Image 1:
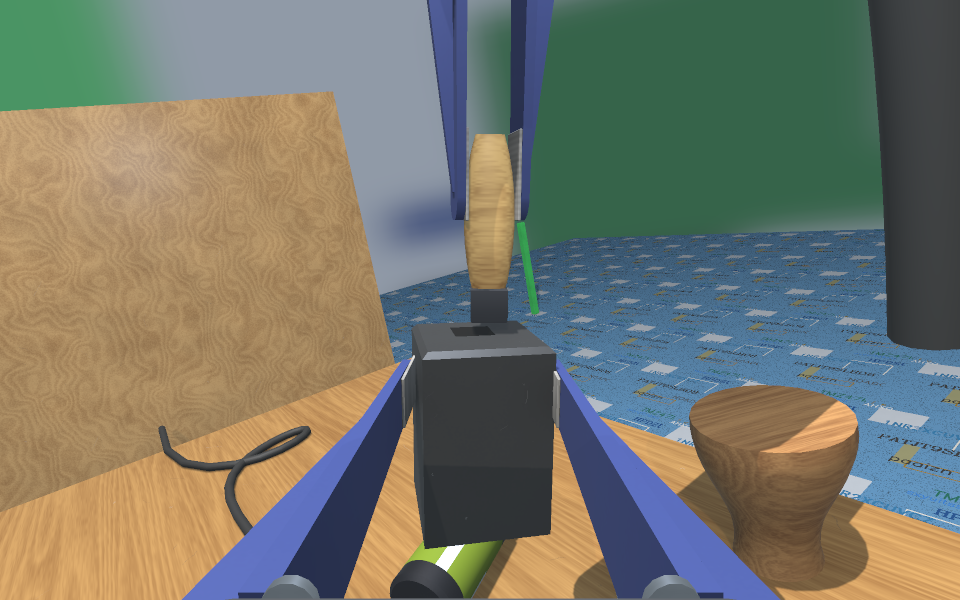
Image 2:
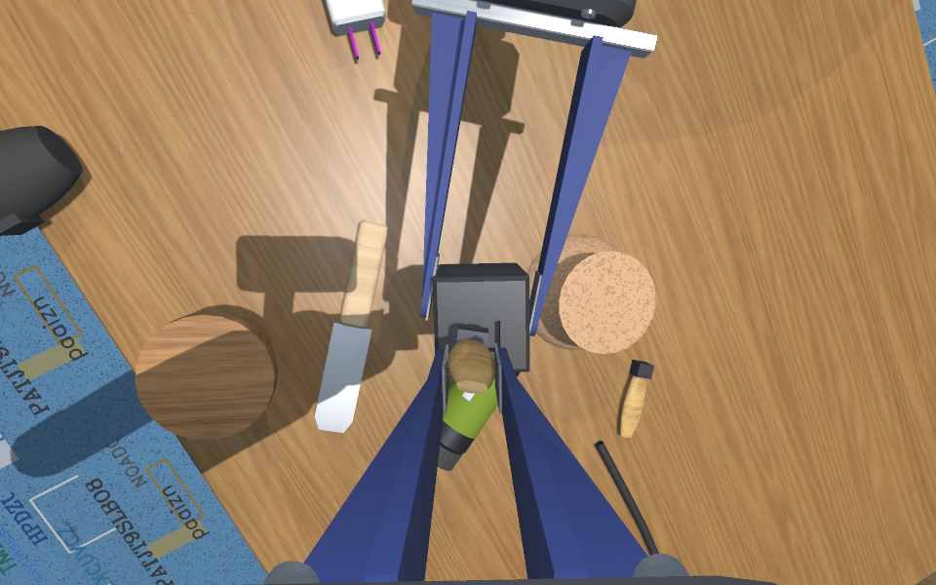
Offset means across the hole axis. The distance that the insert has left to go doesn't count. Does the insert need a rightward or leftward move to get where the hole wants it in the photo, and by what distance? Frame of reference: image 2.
Rightward, 5.1 mm
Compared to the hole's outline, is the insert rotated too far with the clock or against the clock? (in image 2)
with
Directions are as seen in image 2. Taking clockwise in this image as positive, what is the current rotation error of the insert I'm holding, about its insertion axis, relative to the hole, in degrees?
+10°
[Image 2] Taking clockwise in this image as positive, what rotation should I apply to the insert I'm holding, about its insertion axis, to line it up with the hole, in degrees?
-10°
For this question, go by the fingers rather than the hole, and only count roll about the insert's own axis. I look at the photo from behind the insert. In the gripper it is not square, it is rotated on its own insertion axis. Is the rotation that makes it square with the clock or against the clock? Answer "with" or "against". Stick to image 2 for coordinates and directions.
against
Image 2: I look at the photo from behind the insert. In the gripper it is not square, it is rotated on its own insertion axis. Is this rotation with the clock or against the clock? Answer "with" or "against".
with
